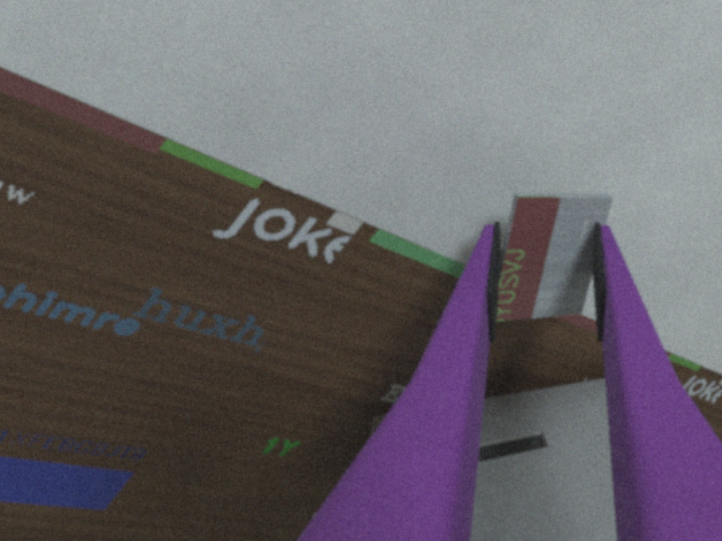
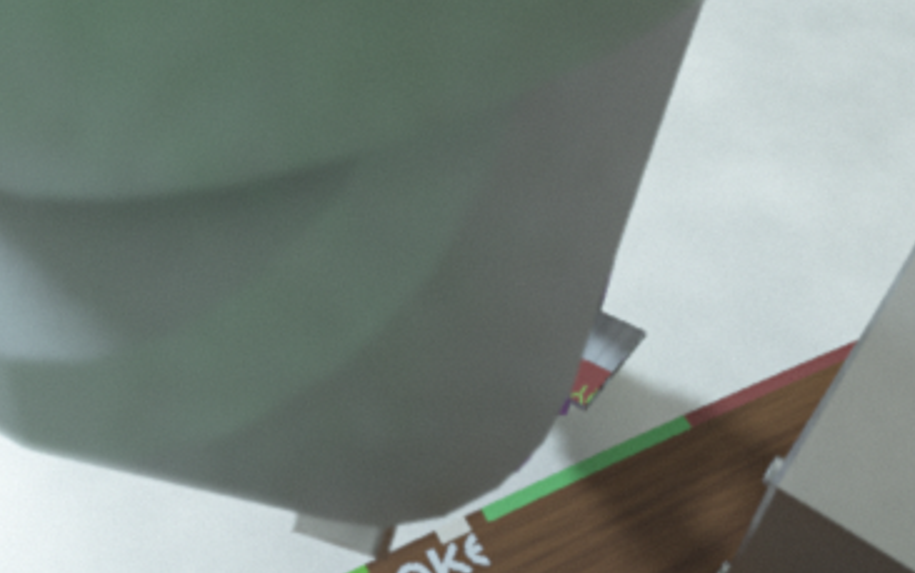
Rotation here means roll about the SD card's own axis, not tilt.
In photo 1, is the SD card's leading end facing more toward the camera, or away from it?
away

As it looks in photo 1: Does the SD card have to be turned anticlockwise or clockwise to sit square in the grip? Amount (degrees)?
24.2° clockwise

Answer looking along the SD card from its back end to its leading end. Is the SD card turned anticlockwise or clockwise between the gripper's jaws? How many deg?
24.2° anticlockwise

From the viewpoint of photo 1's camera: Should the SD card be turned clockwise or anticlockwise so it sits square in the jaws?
clockwise

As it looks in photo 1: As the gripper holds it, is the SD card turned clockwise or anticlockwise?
anticlockwise
